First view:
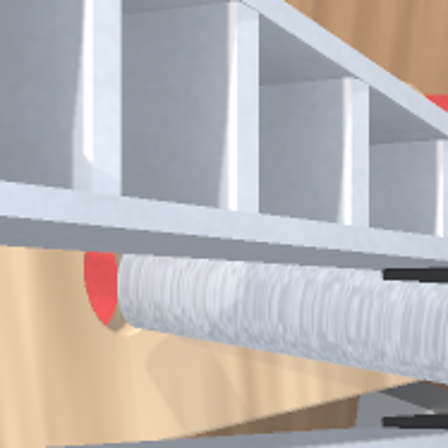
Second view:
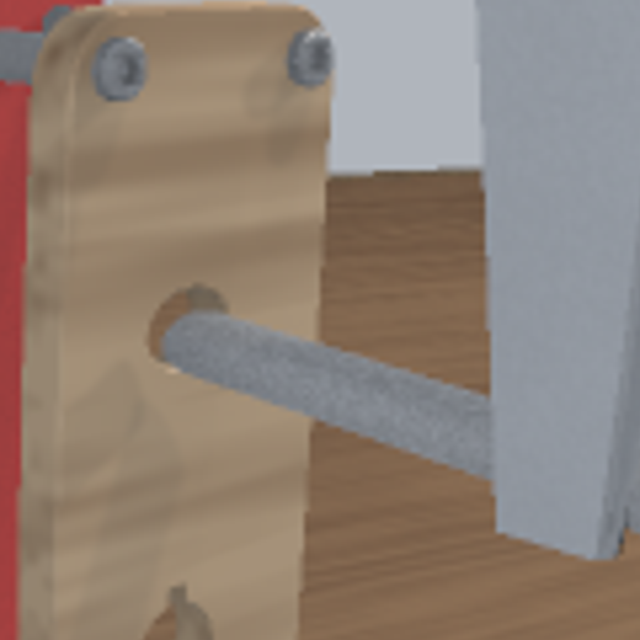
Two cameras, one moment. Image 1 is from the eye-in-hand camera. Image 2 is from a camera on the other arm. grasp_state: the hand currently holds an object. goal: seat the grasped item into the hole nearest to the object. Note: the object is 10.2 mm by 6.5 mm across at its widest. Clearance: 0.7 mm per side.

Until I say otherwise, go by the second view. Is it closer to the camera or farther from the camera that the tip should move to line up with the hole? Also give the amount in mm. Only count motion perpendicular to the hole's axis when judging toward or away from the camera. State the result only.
farther, 0.1 mm
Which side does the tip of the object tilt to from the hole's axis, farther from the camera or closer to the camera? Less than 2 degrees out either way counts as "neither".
farther
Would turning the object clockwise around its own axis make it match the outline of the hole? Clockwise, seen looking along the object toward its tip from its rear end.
no
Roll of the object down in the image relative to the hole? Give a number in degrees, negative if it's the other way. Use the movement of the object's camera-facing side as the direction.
-8.0
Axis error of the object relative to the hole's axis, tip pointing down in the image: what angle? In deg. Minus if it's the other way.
-2.8
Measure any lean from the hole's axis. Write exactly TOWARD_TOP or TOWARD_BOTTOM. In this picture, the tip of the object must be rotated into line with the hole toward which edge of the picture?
TOWARD_BOTTOM
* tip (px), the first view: [144, 278]
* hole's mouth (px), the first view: [121, 276]
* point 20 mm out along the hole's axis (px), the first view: [271, 271]
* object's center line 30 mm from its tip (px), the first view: [380, 317]
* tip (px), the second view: [202, 343]
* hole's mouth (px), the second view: [189, 329]
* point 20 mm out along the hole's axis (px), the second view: [351, 369]
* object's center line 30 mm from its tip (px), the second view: [425, 416]
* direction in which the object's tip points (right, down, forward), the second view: [-0.67, -0.28, 0.68]
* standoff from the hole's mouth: 2.1 mm
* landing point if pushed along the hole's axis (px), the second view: [186, 339]
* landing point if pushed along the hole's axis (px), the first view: [129, 279]
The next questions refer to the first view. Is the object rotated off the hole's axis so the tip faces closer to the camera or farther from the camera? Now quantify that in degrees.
closer, 0.9 degrees
